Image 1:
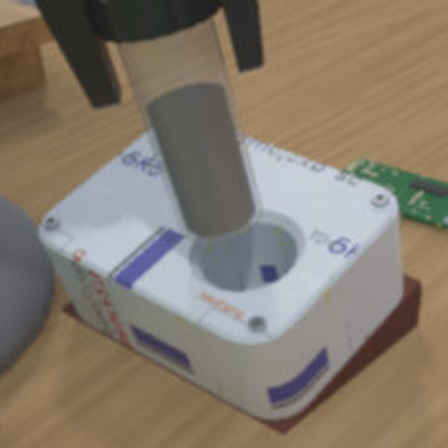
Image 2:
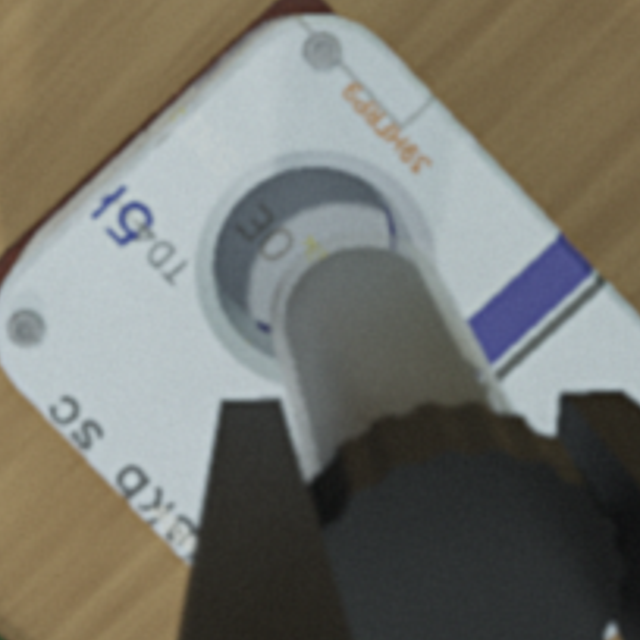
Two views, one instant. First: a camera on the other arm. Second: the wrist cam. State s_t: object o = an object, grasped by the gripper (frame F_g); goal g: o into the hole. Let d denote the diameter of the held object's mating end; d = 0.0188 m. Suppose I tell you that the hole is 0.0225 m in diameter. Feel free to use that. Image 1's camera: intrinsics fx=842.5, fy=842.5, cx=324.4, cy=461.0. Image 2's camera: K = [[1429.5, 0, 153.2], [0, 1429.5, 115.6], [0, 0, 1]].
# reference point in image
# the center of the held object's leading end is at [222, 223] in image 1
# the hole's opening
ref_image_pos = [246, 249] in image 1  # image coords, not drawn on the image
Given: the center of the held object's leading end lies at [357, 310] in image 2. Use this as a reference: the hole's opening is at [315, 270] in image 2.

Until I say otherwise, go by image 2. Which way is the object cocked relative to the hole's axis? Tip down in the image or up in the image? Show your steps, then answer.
Tip at [357, 310]
30 mm back along its center line: [414, 458]
If it were straight, that would be at [404, 383]
The difference has a component of 77.3 px down in the image
At about 11.63 px/mm, that's 77.3 / 11.63 = 6.6 mm
Its back end leans asin(6.6 / 30) = 13° that way, so its tip points up in the image
Answer: Up
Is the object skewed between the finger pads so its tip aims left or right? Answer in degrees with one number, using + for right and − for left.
0
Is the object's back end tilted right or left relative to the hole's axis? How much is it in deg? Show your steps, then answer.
Tip at [357, 310]
30 mm back along its center line: [414, 458]
If it were straight, that would be at [404, 383]
The difference has a component of 12.4 px right
At about 11.86 px/mm, that's 12.4 / 11.86 = 1.0 mm
Its back end leans asin(1.0 / 30) = 2° that way, so its tip points left
Answer: Right, 2 degrees
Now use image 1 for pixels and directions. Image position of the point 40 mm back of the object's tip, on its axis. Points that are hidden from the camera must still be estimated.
[164, 29]
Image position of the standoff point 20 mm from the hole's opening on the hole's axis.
[227, 173]
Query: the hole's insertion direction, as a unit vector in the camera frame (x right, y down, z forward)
[0.12, 0.56, 0.82]
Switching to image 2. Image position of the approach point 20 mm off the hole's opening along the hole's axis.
[336, 307]
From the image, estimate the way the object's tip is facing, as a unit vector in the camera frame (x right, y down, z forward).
[-0.02, -0.29, 0.96]
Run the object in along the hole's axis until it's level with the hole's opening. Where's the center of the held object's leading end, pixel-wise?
[350, 299]
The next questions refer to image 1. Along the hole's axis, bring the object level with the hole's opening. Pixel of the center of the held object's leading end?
[228, 243]
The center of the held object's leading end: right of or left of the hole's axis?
Left
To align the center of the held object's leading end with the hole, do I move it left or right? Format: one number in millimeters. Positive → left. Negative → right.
-3.6
